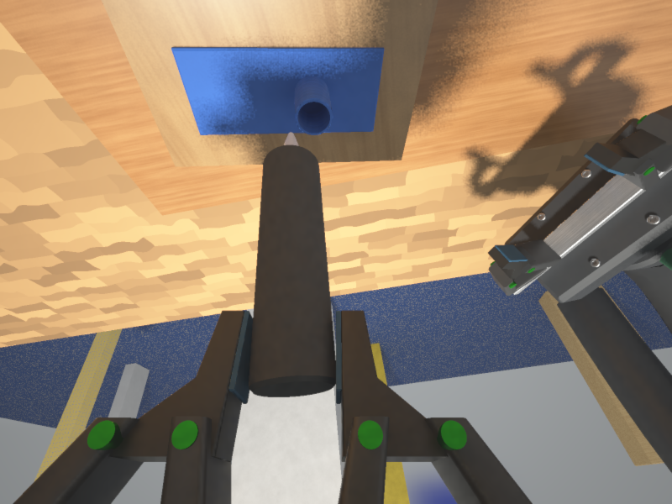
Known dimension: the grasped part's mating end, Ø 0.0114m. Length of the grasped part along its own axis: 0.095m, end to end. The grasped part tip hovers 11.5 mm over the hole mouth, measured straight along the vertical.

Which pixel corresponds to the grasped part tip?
(291, 134)
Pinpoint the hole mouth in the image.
(314, 118)
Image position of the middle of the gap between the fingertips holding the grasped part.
(295, 321)
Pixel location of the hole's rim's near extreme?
(313, 101)
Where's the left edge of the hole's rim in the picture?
(297, 118)
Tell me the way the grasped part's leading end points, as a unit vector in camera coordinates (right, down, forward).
[-0.09, -0.83, 0.55]
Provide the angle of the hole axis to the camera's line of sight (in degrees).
27°
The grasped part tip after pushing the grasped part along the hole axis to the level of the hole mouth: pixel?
(291, 120)
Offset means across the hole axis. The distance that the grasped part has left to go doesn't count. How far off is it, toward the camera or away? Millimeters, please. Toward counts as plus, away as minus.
-0.9 mm
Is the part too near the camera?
No
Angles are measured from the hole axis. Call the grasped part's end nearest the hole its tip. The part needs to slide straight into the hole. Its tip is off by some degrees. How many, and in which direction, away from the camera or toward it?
6 degrees, toward the camera.
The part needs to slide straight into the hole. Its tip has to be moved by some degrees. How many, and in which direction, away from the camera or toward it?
6 degrees, away from the camera.
